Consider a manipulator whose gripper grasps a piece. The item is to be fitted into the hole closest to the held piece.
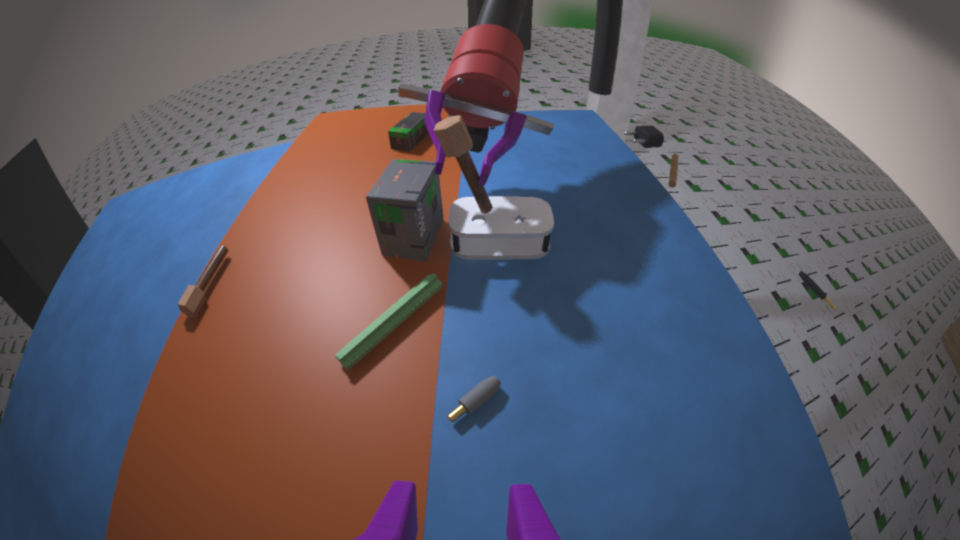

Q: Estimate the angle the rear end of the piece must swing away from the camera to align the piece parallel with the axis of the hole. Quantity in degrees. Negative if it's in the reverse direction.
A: -3

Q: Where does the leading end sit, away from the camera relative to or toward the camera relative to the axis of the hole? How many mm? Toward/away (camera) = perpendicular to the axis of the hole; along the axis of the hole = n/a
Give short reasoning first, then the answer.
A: Leading end at (487, 210), hole at (478, 219)
Gap along the axis ≈ 7.6 mm
Pushed straight in, it lands at (487, 218)
Its miss has a component of 1.3 px away from the camera
Scale that way ≈ 0.87 px/mm
Offset = 1.3 / 0.87 = 1.5 mm
Answer: away, 1.5 mm

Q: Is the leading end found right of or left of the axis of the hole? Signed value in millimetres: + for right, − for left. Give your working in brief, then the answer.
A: Leading end at (487, 210), hole at (478, 219)
Gap along the axis ≈ 7.6 mm
Pushed straight in, it lands at (487, 218)
Its miss has a component of 8.5 px right
Scale that way ≈ 1.35 px/mm
Offset = 8.5 / 1.35 = 6.3 mm
Answer: +6.3

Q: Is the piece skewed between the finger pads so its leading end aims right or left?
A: right
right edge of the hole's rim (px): (485, 219)
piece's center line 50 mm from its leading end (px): (461, 153)
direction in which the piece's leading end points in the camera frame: [0.35, 0.66, 0.67]
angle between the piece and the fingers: 70°
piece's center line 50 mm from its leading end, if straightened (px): (487, 150)
